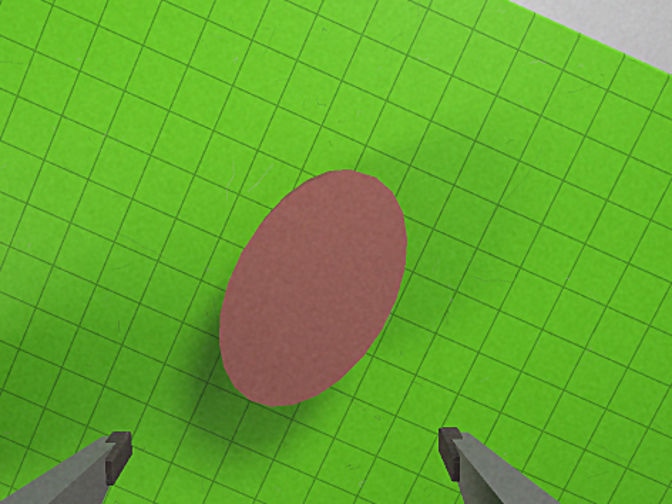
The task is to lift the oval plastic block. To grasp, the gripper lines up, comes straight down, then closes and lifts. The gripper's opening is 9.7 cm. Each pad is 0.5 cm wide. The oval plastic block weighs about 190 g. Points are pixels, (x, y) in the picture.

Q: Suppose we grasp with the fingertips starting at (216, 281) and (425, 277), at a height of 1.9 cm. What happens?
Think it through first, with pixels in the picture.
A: Way in: clear.
The fingers overlap it by 1.4 cm from their tips.
Width at the pads: 7.7 cm
Once gripped, the pads press on it about 15° from head-on.
Weight: about 190 g
Center of mass: (311, 281), 0.3 cm horizontally from the middle of where it's gripped
The pads can hold that.
Answer: It's held firmly, and lifts cleanly.
